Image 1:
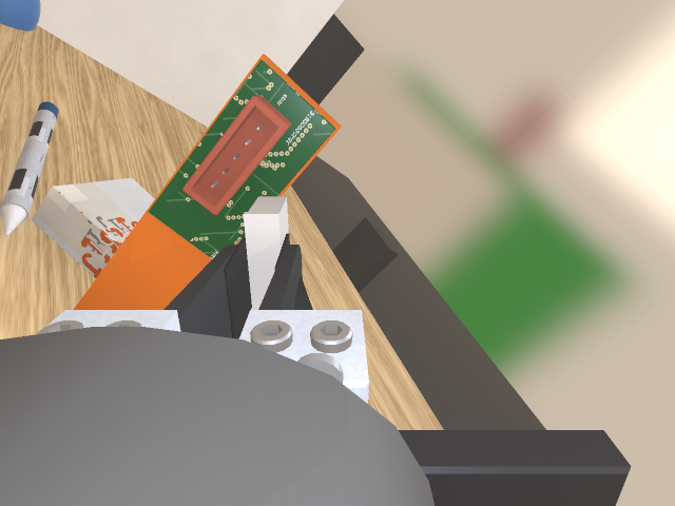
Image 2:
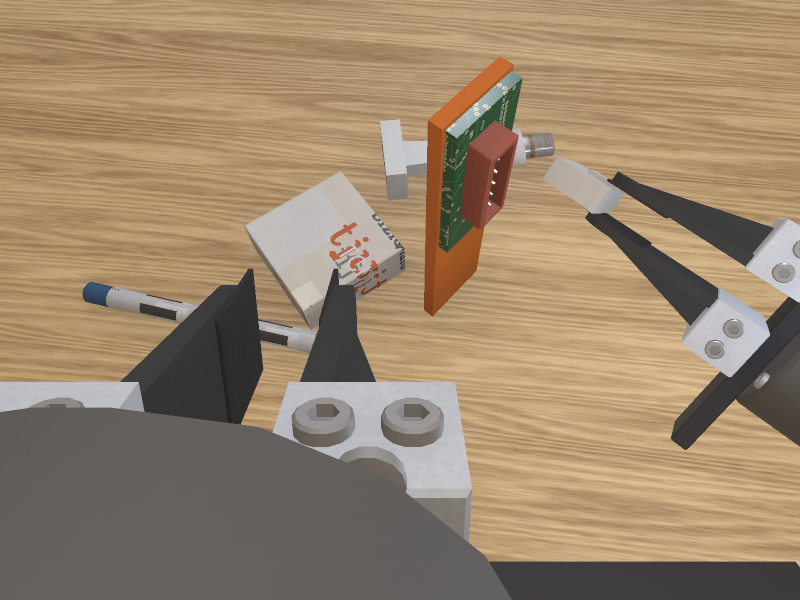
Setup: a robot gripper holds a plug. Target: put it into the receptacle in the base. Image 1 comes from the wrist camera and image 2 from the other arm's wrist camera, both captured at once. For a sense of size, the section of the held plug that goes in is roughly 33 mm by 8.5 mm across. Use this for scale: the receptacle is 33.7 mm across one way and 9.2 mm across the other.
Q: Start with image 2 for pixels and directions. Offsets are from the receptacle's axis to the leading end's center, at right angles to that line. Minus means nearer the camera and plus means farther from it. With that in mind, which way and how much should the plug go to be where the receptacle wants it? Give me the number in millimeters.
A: -24.5 mm
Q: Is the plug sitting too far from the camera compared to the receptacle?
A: Yes
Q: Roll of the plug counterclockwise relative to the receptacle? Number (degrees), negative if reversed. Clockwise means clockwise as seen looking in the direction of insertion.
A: 42
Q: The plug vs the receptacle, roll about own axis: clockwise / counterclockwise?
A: counterclockwise
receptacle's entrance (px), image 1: (233,159)
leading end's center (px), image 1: (276,247)
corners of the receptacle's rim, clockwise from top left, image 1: (254,105), (279,127), (214,208), (190,189)
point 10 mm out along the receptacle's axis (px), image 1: (225,165)
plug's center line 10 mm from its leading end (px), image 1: (271,260)
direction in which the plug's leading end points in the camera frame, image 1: [0.00, -0.39, 0.92]
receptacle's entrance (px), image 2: (498,186)
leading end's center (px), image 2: (561,170)
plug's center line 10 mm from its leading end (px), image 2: (585,186)
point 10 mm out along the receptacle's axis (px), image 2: (523,203)
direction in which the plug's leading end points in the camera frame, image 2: [-0.74, -0.60, 0.31]
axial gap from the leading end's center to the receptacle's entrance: 8.2 mm
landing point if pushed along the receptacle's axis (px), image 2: (542,158)
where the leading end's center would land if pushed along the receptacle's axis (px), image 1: (279,238)
